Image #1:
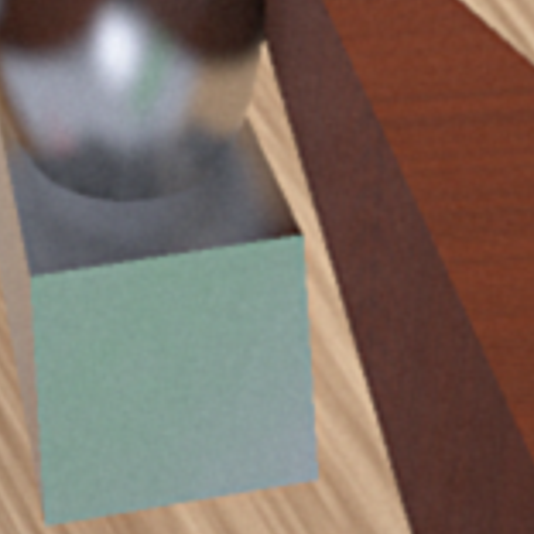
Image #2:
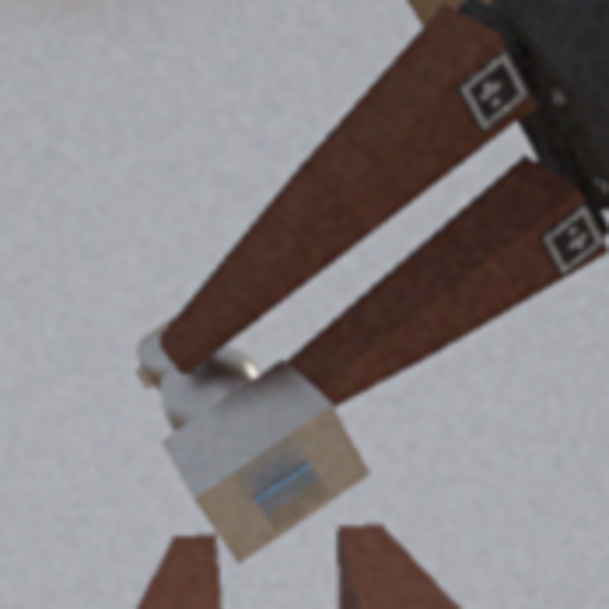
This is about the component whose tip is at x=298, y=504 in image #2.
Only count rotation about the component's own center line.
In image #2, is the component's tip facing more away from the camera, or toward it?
toward
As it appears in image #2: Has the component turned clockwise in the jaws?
yes
